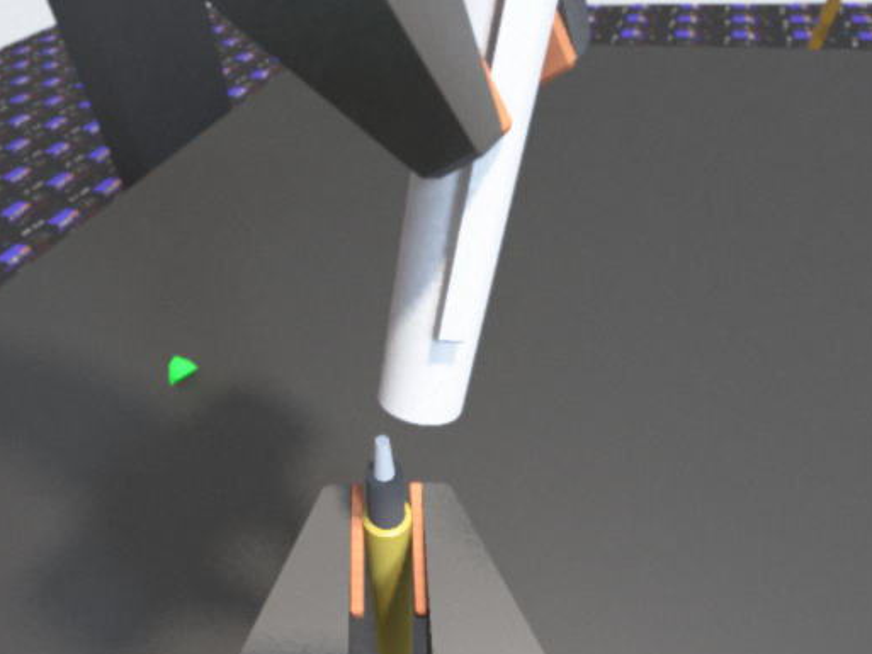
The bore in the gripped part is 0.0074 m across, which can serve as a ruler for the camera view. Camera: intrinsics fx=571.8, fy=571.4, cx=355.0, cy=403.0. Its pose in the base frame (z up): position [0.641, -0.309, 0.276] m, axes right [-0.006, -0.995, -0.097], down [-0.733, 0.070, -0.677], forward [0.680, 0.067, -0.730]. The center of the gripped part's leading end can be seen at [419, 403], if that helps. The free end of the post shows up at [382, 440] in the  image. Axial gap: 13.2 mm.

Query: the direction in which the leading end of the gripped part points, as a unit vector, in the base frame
[-0.29, 0.20, -0.94]

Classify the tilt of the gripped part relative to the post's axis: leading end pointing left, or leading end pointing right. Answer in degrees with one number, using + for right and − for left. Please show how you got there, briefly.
Leading end at [419, 403]
30 mm back along its center line: [473, 117]
If it were straight, that would be at [422, 141]
The difference has a component of 60.5 px right
At about 12.05 px/mm, that's 60.5 / 12.05 = 5.0 mm
Its back end leans asin(5.0 / 30) = 10° that way, so its leading end points left
Final answer: -10

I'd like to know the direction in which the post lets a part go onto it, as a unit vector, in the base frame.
[-0.01, 0.02, -1.00]

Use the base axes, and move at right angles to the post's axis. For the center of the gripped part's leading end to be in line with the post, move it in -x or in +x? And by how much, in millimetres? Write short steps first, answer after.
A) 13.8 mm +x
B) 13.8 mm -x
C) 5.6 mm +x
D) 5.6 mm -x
Move right ≈ -4.8 mm, along [-0.04, -1.00, -0.02]
Move away from the camera ≈ 5.4 mm, along [1.00, -0.04, -0.01]
x: -4.8 × -0.04 + 5.4 × 1.0 = 5.6 mm
Final answer: C

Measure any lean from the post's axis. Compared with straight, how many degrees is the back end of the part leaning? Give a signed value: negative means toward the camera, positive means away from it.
+17°

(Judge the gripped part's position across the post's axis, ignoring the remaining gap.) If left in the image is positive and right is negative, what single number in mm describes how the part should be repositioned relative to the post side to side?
+4.8 mm

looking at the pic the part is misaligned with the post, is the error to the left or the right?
to the right

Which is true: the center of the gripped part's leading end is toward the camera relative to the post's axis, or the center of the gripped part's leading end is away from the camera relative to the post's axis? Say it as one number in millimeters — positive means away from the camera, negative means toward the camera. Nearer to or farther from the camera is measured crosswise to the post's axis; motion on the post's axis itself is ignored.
-5.4

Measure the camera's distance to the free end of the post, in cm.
8.0 cm

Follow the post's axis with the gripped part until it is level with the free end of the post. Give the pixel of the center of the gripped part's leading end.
[418, 471]
